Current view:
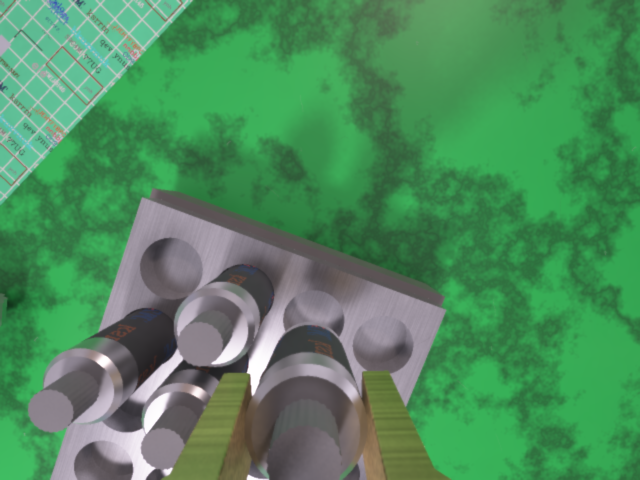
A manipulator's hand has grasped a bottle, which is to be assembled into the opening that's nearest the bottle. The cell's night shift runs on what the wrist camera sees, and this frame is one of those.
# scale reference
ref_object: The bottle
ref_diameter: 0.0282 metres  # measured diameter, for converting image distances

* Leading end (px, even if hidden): [309, 356]
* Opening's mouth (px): [313, 320]
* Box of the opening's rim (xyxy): [283, 290, 344, 350]
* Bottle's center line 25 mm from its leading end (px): [308, 377]
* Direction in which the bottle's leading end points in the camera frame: [-0.02, 0.07, 1.00]
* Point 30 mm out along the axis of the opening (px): [312, 345]
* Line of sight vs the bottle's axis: 15°
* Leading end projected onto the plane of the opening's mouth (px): [310, 330]
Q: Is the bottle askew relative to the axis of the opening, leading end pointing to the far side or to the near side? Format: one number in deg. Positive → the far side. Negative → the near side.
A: 9
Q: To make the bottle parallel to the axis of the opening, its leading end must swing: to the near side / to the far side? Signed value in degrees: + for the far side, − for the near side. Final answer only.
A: -9
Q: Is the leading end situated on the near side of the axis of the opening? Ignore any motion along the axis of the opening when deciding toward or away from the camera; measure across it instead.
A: No
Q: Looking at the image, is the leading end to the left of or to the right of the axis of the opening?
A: Left
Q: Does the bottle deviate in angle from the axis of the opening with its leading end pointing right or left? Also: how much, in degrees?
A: 0°
